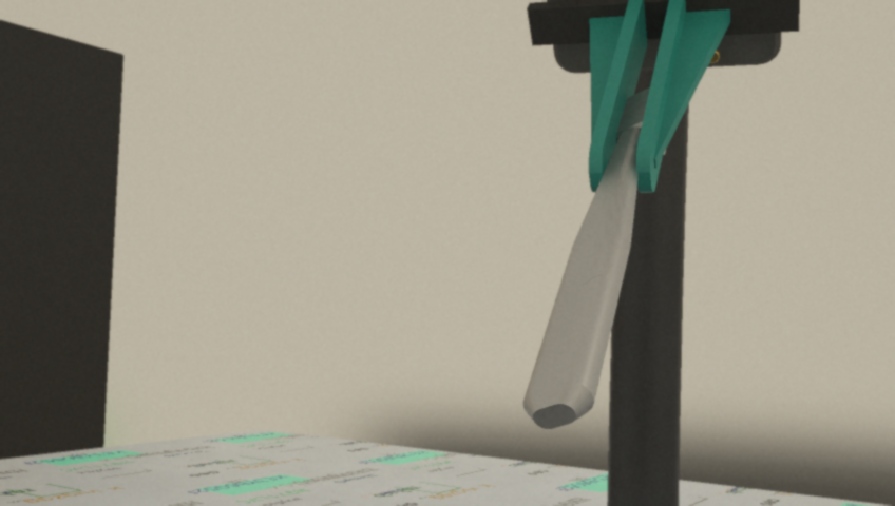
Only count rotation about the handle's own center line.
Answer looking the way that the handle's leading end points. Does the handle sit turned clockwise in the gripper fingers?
Yes
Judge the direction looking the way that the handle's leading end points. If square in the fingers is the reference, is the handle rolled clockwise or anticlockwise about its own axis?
Clockwise
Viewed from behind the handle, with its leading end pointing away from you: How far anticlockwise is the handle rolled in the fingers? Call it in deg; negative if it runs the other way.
-24
